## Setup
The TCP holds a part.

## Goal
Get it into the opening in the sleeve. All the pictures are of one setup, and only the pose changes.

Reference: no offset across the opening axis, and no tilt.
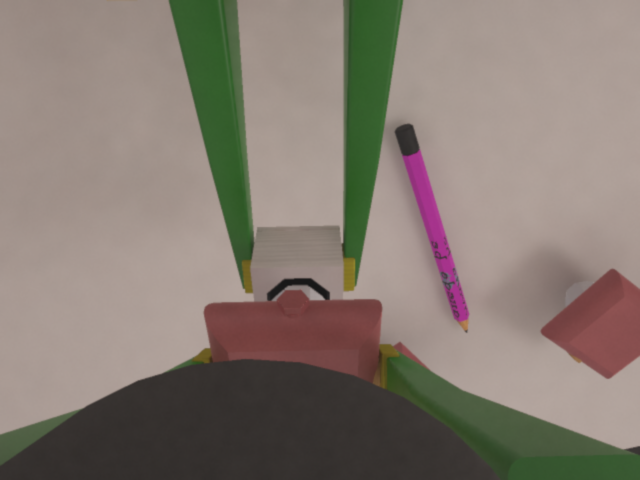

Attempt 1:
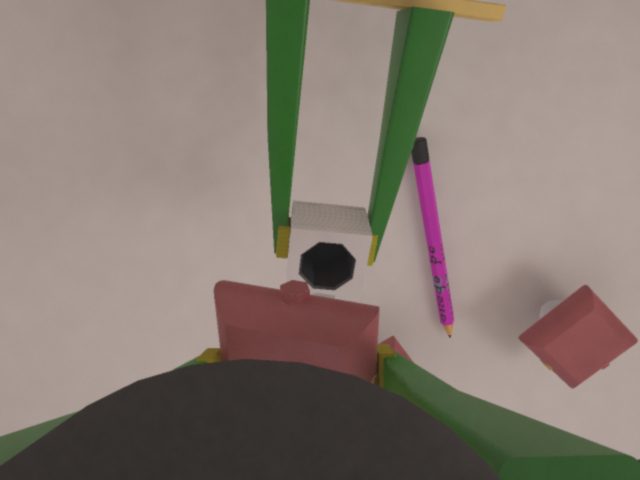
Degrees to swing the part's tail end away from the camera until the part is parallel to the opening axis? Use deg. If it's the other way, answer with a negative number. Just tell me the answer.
+5
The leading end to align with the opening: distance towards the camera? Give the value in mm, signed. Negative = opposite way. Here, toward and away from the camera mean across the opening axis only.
+4.1
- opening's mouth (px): (327, 266)

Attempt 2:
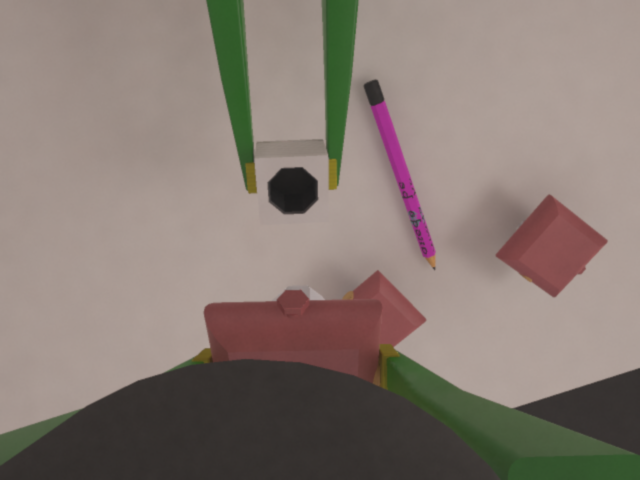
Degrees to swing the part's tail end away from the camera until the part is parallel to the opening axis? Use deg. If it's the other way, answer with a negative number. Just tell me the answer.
-6
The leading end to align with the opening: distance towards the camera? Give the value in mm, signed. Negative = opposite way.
+22.5
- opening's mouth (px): (293, 191)

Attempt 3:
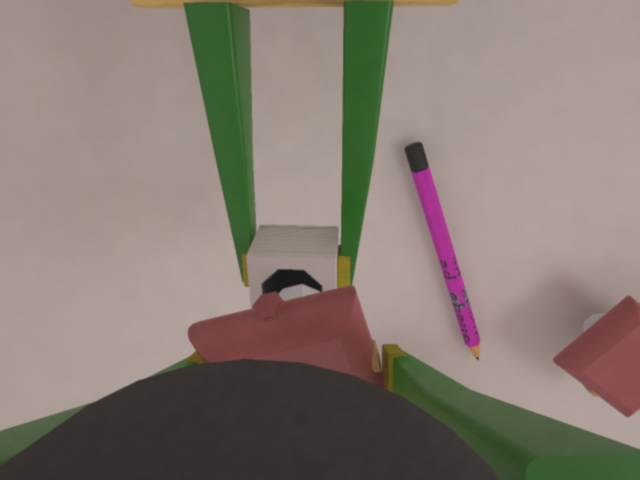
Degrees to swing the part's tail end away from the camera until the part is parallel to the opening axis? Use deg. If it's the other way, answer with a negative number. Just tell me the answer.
-5
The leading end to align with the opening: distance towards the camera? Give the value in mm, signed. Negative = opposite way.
-1.0
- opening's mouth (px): (292, 295)

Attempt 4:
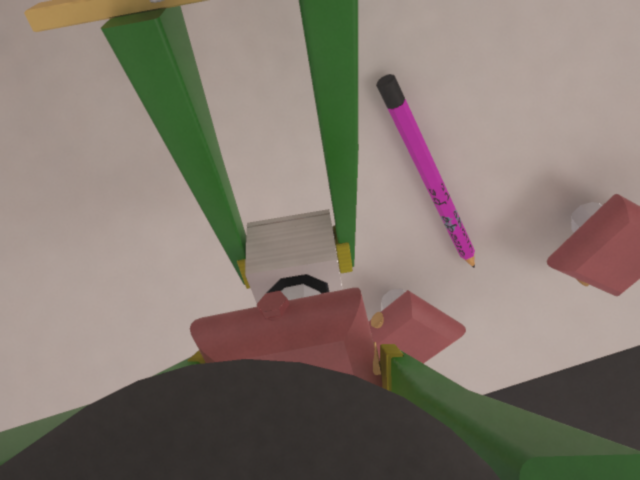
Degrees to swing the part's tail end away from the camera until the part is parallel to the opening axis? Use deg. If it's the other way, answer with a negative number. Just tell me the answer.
+11
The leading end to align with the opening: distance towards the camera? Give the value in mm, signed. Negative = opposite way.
0.0
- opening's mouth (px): (299, 295)
